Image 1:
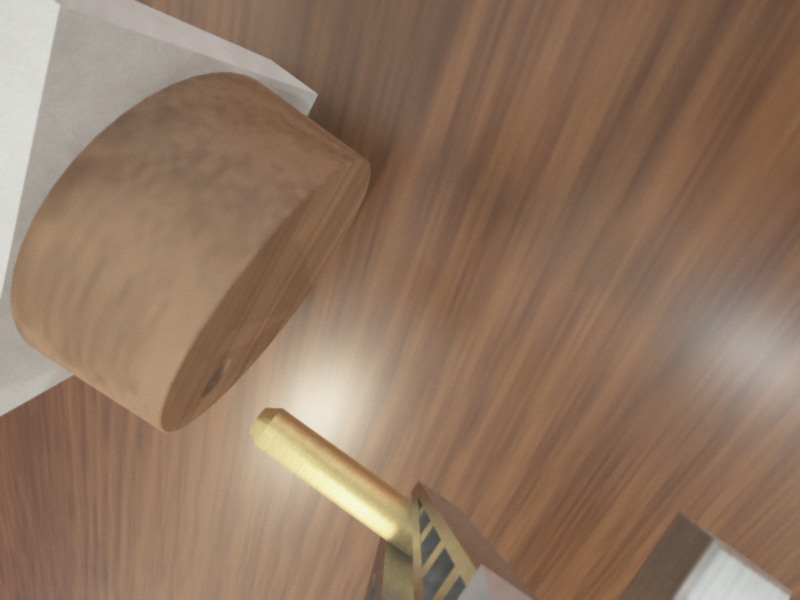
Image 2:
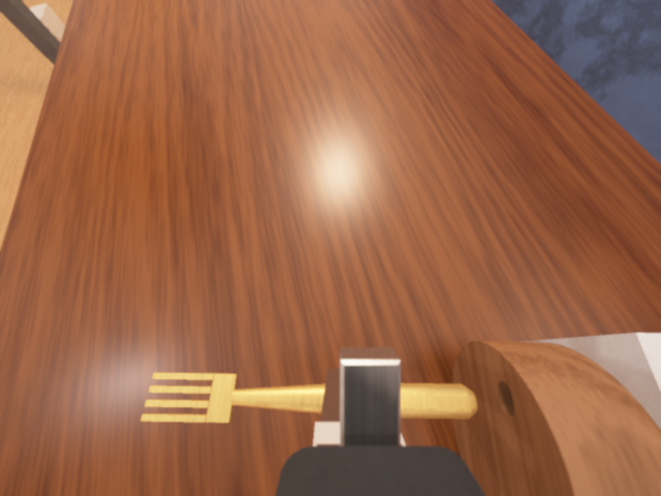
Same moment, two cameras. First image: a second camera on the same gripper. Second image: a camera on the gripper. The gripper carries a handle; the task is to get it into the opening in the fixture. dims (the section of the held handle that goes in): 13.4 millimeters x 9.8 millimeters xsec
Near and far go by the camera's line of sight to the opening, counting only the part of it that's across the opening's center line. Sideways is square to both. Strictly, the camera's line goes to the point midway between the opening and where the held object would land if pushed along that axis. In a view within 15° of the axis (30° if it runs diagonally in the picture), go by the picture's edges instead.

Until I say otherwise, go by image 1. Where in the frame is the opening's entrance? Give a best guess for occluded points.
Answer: (216, 377)
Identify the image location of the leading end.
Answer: (257, 418)
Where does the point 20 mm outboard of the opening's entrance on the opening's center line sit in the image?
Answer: (273, 414)
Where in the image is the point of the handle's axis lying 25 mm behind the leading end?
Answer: (328, 469)
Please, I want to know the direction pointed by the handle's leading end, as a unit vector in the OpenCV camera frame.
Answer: [-0.81, -0.58, 0.00]
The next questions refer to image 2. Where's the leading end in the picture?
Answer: (473, 401)
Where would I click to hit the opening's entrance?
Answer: (505, 398)
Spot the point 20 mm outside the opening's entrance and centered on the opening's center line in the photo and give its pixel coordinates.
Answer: (461, 396)
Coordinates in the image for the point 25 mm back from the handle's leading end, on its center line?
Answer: (417, 400)
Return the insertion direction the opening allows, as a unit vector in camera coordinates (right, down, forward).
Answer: [1.00, 0.01, -0.07]
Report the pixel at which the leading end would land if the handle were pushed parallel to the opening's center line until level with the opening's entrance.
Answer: (513, 403)
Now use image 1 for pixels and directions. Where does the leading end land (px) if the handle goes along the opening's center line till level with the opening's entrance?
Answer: (206, 385)
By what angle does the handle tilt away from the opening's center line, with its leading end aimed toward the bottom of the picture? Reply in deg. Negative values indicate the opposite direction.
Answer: -2.1
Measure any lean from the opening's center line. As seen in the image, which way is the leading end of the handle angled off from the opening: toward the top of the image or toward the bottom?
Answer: top
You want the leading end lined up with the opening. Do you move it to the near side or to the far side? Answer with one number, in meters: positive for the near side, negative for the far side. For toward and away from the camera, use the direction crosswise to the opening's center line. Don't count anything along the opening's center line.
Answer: -0.0045
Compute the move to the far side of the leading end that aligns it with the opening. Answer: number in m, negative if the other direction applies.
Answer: 0.0045
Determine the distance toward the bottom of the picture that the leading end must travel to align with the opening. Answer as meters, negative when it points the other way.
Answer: -0.0031
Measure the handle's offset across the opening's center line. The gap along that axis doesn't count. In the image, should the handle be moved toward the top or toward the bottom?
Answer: Top
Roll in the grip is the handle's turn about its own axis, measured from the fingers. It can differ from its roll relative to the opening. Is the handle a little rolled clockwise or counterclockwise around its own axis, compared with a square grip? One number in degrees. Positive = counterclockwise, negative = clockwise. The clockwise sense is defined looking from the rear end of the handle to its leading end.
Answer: 24.3
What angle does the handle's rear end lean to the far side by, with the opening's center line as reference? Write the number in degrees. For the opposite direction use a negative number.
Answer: -3.4
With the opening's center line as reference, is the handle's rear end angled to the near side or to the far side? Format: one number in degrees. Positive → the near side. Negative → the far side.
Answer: 3.4
